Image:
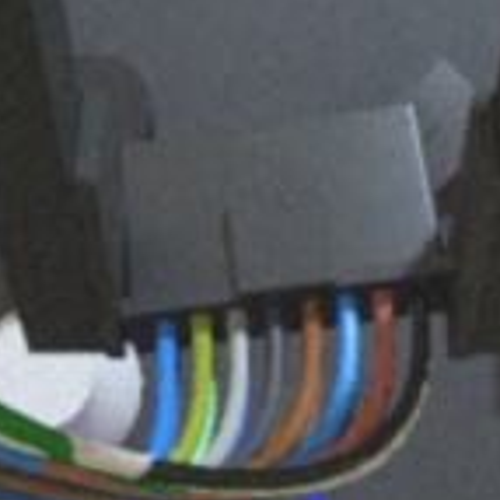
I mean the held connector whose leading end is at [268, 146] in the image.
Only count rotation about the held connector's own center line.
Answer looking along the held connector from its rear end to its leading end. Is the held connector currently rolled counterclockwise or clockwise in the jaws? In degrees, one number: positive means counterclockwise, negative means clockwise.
3.9
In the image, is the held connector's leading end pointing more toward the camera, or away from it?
Away
